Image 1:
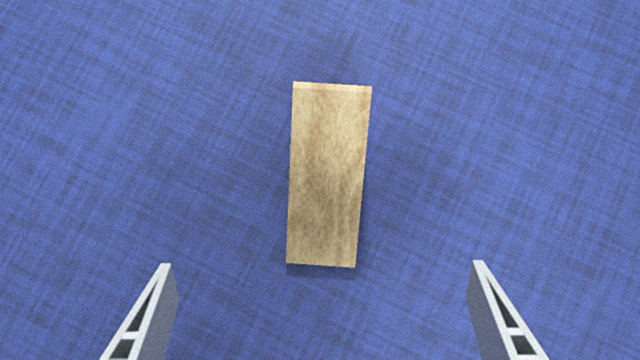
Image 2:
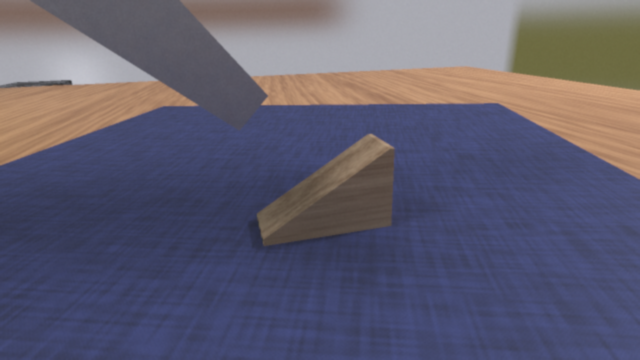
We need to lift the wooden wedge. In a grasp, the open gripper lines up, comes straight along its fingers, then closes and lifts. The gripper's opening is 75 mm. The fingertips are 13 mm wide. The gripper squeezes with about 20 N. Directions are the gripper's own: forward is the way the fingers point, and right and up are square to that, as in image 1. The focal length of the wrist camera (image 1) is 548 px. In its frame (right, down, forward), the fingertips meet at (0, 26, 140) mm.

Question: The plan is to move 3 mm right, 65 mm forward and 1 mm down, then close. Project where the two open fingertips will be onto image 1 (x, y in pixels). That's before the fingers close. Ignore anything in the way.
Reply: (221, 149) and (434, 147)

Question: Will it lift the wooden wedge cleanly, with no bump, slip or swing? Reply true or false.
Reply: true

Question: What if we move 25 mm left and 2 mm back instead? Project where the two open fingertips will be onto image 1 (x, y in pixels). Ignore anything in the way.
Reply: (74, 288) and (371, 285)

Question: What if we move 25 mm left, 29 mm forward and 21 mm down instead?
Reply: (127, 262) and (362, 260)
